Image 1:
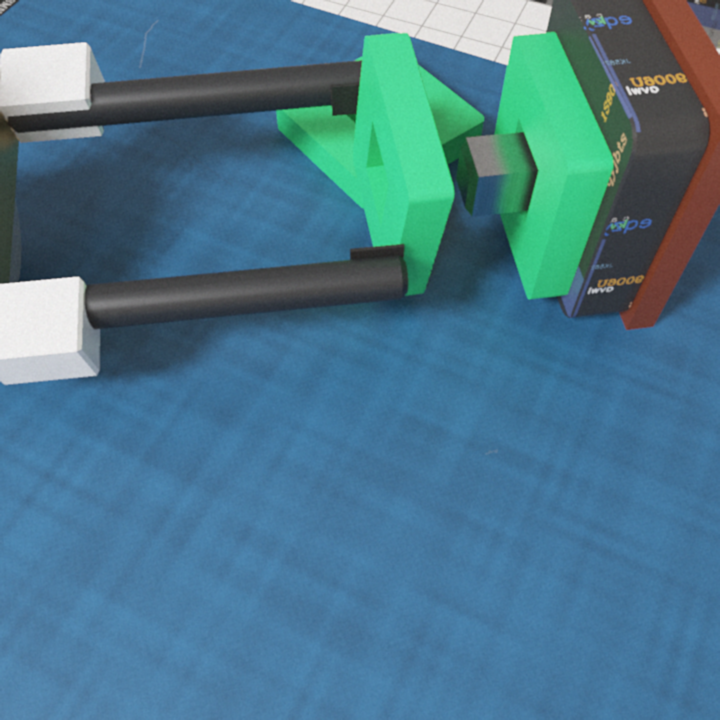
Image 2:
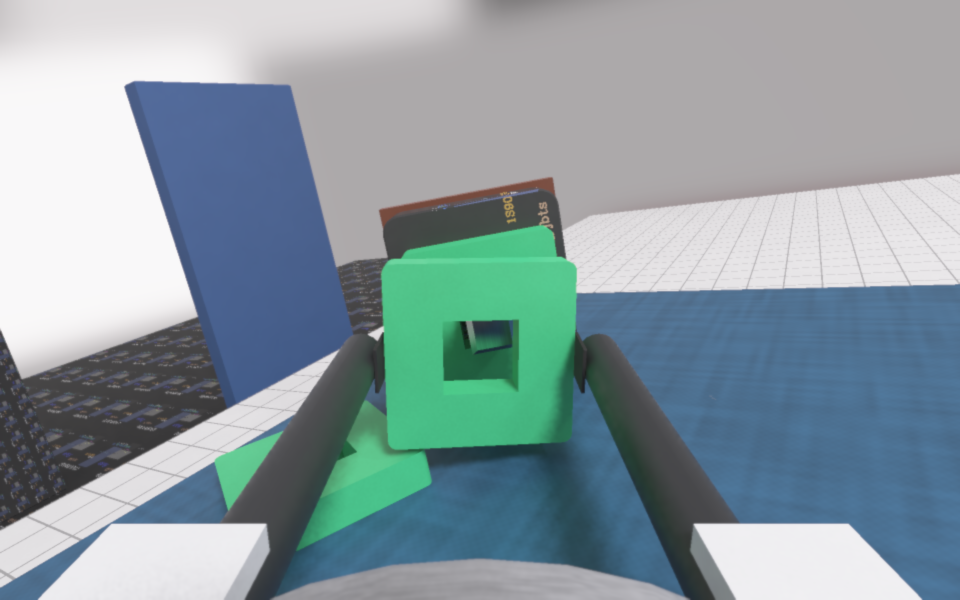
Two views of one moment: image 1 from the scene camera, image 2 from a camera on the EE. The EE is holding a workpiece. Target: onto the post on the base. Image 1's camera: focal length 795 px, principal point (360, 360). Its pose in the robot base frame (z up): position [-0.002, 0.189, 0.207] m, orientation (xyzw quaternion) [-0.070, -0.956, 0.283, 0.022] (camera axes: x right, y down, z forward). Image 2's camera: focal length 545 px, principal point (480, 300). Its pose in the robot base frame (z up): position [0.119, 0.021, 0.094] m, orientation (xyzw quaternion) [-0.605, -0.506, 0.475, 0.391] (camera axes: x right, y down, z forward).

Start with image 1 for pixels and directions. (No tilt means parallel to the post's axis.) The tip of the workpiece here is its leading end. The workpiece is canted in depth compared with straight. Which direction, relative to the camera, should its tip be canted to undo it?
Toward the camera
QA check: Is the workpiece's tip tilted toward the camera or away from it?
The tip is tilted 4° away from the camera.
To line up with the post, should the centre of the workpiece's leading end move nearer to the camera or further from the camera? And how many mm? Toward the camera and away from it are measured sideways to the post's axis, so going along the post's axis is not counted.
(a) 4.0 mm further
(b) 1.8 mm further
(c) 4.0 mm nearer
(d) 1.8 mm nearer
c
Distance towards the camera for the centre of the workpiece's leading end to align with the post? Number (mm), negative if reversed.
4.0
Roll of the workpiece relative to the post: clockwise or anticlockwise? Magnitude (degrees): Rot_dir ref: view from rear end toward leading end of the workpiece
clockwise, 10°
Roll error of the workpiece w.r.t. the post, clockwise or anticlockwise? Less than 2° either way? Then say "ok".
clockwise
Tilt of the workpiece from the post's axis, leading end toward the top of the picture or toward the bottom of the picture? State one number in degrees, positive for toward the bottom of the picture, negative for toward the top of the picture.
-1
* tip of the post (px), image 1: (462, 178)
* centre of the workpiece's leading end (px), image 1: (415, 170)
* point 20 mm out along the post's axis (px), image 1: (396, 185)
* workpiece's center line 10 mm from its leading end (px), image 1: (383, 174)
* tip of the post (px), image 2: (492, 330)
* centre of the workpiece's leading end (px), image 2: (477, 346)
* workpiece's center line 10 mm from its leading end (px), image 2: (480, 355)
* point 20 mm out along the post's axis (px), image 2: (495, 349)
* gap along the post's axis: 13.1 mm
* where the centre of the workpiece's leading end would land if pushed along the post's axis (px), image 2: (476, 333)
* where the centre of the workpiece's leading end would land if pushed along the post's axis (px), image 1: (458, 166)
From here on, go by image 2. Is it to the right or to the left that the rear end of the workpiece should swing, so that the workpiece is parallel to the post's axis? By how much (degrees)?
left, 3°
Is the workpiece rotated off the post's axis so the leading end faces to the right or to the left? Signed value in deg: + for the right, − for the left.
-3
